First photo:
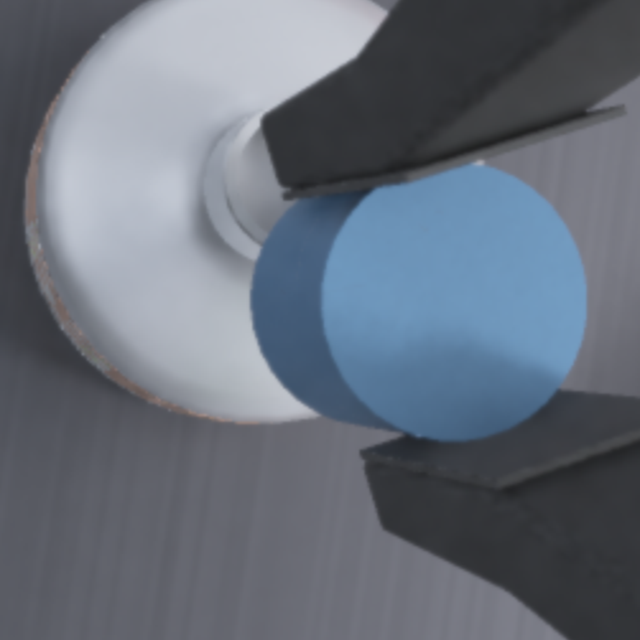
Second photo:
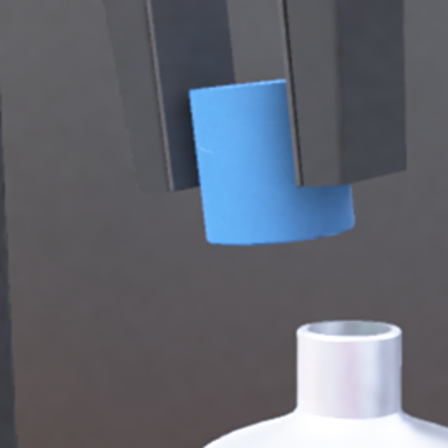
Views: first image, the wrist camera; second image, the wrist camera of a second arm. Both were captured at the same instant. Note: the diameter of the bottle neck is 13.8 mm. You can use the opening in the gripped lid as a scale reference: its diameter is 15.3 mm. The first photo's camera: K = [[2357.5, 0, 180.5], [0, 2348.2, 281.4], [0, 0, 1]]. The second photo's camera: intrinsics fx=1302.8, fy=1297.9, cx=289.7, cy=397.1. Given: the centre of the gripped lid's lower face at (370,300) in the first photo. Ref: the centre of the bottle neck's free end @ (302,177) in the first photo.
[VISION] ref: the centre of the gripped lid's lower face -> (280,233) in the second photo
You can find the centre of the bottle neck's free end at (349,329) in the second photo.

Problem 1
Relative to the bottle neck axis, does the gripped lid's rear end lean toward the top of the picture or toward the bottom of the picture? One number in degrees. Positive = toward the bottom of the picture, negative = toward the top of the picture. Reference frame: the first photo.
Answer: 2

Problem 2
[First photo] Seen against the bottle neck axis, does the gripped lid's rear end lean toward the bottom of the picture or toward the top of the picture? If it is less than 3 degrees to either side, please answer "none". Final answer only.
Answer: none

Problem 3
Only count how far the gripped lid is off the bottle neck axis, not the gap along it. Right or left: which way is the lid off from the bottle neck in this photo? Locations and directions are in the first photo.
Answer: It's off to the right.

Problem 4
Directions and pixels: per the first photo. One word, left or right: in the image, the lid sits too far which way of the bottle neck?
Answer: right

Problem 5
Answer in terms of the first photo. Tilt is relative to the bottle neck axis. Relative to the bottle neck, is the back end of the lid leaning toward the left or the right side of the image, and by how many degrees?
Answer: Toward the right side, 5 degrees

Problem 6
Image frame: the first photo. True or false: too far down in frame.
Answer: True
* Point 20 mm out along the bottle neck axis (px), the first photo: (351,154)
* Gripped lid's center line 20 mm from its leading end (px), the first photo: (455,301)
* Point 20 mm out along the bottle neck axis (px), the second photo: (350,176)
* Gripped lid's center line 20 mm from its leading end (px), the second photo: (265,83)
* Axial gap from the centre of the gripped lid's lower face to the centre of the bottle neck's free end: 12.0 mm
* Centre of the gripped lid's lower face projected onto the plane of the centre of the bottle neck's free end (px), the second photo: (281,320)
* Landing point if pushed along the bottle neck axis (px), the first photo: (340,306)
